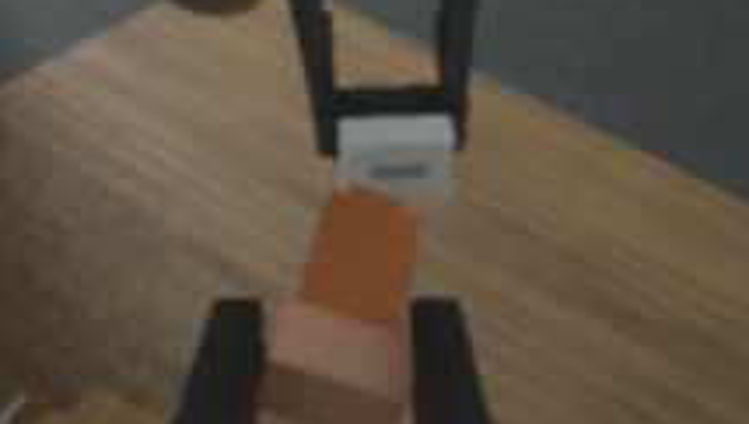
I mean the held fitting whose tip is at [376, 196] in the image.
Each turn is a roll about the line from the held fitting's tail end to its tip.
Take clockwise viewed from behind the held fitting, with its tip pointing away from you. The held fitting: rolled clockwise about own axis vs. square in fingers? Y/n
yes

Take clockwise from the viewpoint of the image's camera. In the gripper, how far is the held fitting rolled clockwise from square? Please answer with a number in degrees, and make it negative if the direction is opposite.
17.6

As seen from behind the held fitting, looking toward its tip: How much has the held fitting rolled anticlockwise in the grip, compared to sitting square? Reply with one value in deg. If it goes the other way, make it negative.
-17.6

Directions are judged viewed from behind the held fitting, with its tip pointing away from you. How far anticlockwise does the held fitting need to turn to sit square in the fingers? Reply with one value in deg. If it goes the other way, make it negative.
17.6
